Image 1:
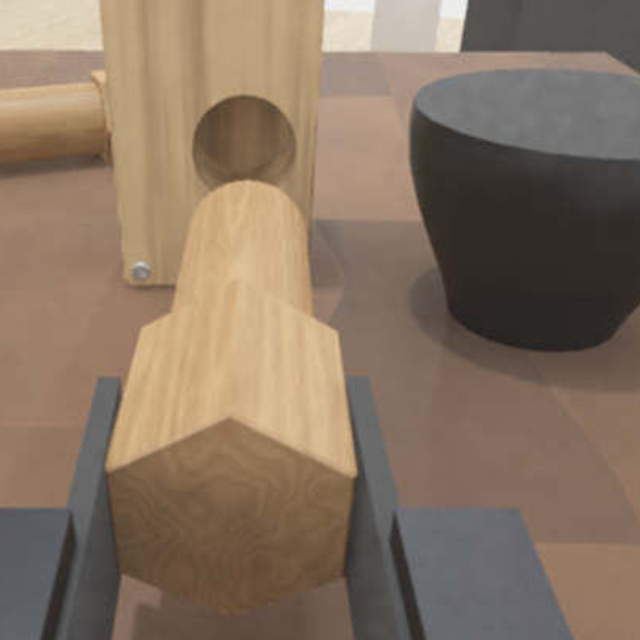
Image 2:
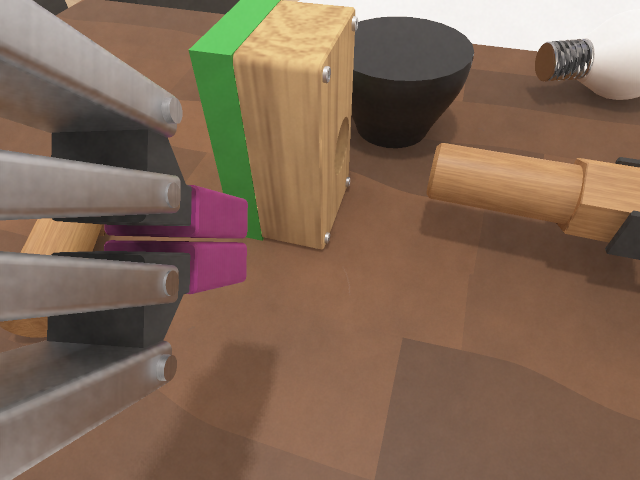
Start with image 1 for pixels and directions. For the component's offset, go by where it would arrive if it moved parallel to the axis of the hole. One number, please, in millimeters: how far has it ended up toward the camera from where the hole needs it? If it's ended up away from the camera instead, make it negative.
-6 mm

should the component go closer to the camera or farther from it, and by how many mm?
closer to the camera, 6 mm

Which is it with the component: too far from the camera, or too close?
Too far from the camera, 6 mm.

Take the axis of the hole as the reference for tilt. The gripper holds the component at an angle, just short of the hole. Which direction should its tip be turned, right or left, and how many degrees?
Left, 2 degrees
